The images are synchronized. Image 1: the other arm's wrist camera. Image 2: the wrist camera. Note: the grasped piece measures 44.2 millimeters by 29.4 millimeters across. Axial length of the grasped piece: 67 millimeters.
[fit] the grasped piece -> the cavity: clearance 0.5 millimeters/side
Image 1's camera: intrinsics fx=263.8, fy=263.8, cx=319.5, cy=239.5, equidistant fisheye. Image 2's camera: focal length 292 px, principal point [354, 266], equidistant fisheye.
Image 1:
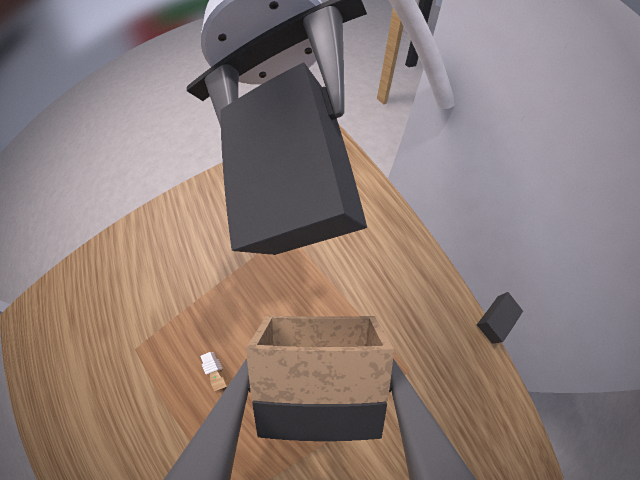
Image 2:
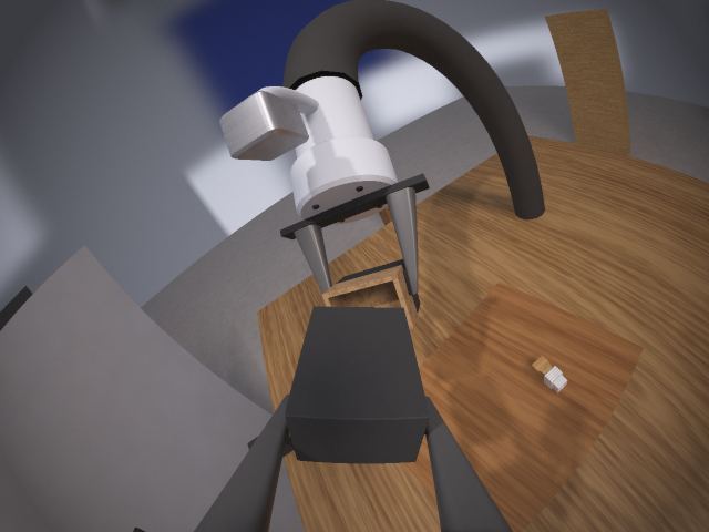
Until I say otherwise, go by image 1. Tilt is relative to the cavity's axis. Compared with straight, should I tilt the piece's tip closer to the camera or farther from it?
Farther from the camera.
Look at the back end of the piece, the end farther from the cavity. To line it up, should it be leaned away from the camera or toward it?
Toward it
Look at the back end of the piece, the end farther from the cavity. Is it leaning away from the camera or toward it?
Away
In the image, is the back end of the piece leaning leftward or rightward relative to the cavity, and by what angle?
Leftward, 12°
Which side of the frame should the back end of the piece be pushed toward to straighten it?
Right
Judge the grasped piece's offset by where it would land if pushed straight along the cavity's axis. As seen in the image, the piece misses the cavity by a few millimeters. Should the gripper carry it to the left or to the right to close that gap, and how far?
To the right, 7.0 mm
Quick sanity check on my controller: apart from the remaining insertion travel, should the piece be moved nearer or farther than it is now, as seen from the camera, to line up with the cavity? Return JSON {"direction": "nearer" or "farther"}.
{"direction": "farther"}
